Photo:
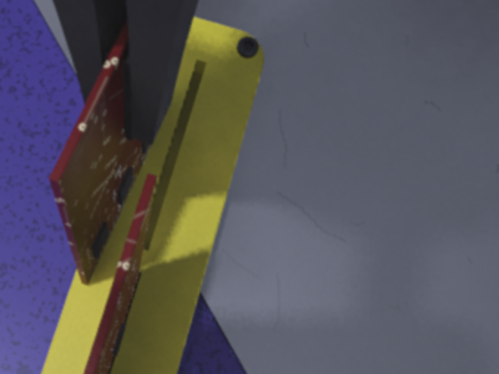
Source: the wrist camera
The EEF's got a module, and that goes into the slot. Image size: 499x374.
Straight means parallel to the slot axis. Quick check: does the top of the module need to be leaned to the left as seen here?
No.
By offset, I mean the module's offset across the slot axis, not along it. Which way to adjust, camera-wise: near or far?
Far.
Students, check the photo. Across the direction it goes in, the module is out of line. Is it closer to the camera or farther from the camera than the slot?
Closer
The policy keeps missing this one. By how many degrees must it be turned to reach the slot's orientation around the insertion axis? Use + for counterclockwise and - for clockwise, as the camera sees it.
6°
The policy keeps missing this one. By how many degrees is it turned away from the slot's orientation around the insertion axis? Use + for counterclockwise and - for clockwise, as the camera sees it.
-6°
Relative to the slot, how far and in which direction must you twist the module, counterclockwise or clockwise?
Twist it 6° counterclockwise.
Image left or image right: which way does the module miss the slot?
Image left
